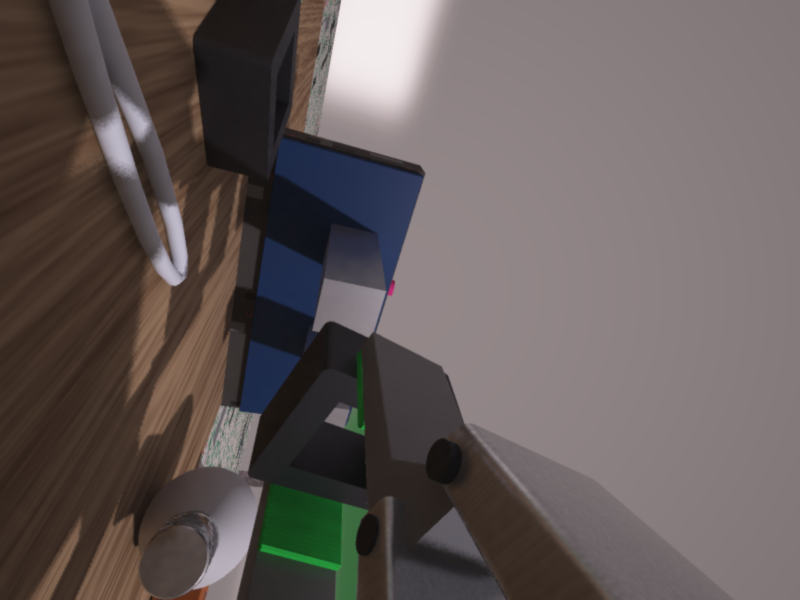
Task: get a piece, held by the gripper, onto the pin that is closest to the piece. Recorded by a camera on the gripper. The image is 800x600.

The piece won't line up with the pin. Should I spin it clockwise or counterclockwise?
Spin it 18° counterclockwise.

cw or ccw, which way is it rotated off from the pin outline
cw

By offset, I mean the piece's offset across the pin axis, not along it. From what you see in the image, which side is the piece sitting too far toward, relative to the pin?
The right

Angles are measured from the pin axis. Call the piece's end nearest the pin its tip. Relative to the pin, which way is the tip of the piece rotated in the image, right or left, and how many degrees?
Left, 2 degrees

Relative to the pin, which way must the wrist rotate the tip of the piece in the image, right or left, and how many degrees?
Right, 2 degrees

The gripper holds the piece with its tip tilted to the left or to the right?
The tip is tilted to the left.

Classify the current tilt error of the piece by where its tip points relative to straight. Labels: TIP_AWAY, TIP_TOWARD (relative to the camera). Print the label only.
TIP_TOWARD
